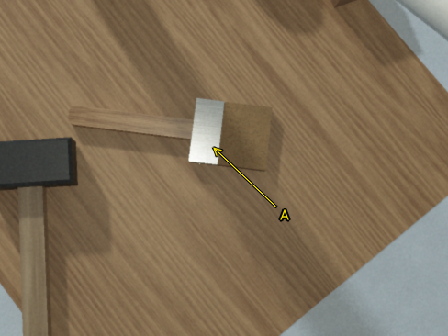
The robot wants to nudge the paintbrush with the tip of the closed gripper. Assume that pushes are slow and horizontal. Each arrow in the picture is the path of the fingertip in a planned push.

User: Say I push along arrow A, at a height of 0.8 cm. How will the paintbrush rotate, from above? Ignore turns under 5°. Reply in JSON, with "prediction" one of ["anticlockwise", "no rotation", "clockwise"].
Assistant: {"prediction": "anticlockwise"}
